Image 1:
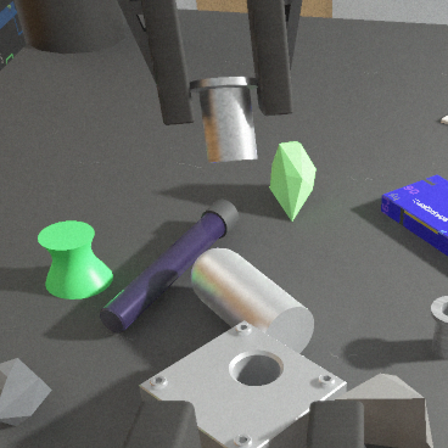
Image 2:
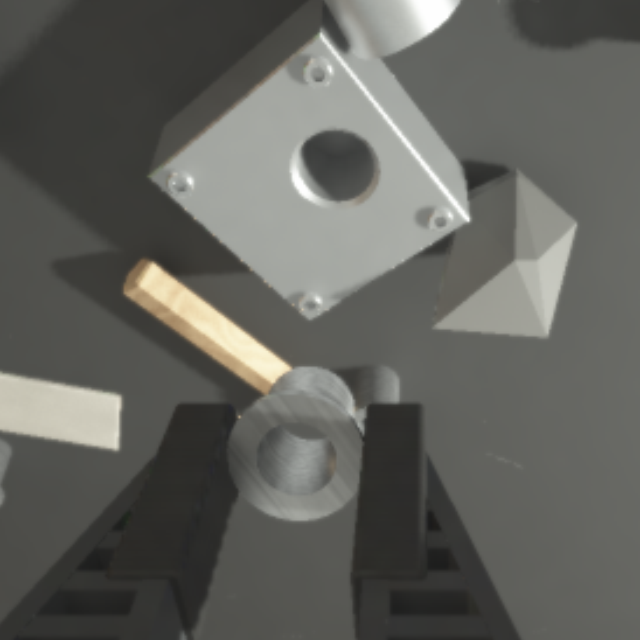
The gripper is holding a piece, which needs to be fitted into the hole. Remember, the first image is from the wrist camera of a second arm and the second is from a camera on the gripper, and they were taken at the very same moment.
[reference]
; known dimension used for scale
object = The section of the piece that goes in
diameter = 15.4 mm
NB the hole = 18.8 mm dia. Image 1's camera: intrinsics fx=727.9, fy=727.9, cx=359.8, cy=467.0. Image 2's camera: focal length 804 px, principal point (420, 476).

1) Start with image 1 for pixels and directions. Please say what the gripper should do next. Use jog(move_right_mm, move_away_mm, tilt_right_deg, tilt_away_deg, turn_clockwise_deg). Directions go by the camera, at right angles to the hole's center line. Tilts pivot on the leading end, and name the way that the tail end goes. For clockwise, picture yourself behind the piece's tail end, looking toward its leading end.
jog(1.4, -3.8, 2, -27, 0)
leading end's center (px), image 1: (233, 160)
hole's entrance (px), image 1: (256, 367)
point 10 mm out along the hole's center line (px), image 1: (254, 347)
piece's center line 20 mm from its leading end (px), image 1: (224, 89)
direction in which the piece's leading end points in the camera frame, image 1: [0.07, 0.92, 0.38]
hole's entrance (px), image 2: (335, 170)
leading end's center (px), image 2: (310, 408)
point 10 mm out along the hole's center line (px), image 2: (334, 194)
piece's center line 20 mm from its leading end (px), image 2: (298, 454)
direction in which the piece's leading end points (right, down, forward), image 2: [-0.03, -0.43, 0.90]
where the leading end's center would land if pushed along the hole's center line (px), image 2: (329, 155)
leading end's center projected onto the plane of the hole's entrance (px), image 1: (252, 361)
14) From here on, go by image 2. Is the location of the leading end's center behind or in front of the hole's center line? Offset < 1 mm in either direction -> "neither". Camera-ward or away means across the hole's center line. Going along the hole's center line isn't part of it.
in front
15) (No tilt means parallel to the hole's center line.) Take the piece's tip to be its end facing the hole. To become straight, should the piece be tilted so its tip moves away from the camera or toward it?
It should be tilted so its tip moves toward the camera.
